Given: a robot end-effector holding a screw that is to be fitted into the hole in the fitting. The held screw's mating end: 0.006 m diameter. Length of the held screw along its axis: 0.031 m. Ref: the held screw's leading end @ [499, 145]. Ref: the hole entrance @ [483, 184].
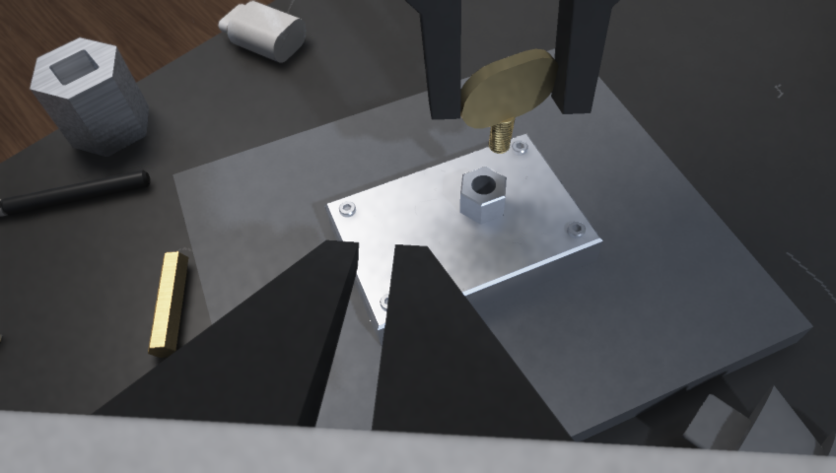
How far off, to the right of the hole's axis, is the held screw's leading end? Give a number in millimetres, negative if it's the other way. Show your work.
Bottom at [499, 145], hole at [483, 184]
Gap along the axis ≈ 7.7 mm
Pushed straight in, it lands at [497, 164]
Its miss has a component of 12.3 px to the right
Scale that way ≈ 3.59 px/mm
Offset = 12.3 / 3.59 = 3.4 mm
=> 3.4

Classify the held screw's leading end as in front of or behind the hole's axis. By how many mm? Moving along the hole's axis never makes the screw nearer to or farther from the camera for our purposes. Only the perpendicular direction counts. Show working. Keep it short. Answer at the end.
Bottom at [499, 145], hole at [483, 184]
Gap along the axis ≈ 7.7 mm
Pushed straight in, it lands at [497, 164]
Its miss has a component of 21.4 px away from the viewer
Scale that way ≈ 2.76 px/mm
Offset = 21.4 / 2.76 = 7.8 mm
=> behind, 7.8 mm

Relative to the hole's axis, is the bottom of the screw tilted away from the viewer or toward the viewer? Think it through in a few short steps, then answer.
If it were straight, the screw would be seen about 42° from end-on
It's seen about 40° from end-on
Its rear end leans 42 - 40 = 2° toward the viewer, so its bottom points away from the viewer
=> away

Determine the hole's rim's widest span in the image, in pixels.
25 px

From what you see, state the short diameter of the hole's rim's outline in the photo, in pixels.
19 px

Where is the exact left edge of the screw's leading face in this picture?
[488, 144]

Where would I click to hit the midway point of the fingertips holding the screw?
[507, 107]

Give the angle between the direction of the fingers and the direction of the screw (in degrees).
27°

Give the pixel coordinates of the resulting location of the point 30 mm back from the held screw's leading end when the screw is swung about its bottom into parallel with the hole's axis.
[506, 59]
